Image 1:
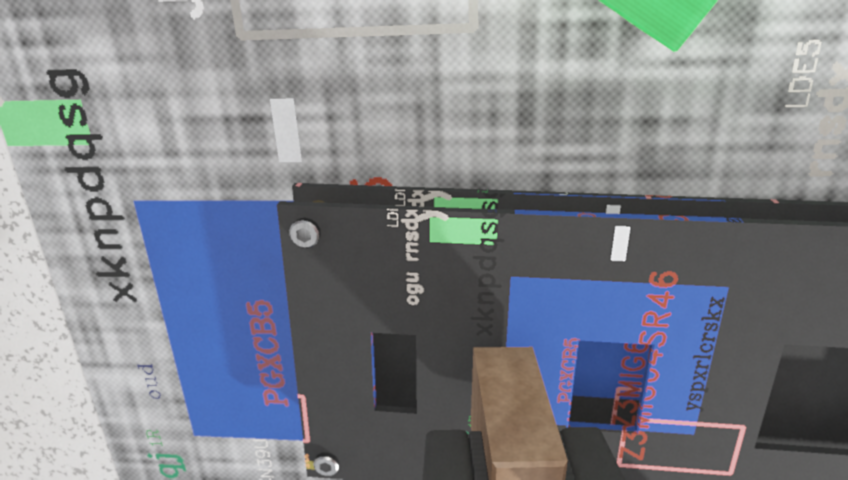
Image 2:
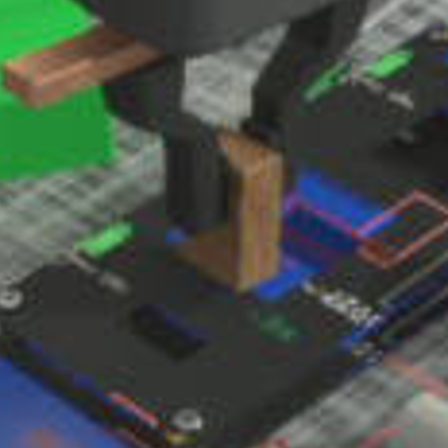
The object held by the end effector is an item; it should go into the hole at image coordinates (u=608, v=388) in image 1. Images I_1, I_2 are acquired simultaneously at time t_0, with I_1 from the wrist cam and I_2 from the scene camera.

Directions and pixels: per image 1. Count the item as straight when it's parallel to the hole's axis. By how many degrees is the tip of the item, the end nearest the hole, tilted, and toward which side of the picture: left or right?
7° to the left
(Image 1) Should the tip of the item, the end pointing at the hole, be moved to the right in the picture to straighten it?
Yes
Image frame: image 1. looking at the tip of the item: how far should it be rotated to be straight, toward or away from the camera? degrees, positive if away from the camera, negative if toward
+2°
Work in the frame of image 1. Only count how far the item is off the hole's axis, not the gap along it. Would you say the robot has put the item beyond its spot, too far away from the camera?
No
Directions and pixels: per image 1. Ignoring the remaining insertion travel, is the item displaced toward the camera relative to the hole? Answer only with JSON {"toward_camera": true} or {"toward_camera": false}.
{"toward_camera": true}
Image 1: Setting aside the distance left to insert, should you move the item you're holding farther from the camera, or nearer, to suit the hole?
Farther
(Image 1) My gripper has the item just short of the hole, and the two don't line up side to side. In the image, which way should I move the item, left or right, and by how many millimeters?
Right, 22.2 mm
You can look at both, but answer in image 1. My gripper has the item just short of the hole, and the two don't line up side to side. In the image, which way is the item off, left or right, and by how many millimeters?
Left, 22.2 mm
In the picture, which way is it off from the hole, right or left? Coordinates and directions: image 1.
left
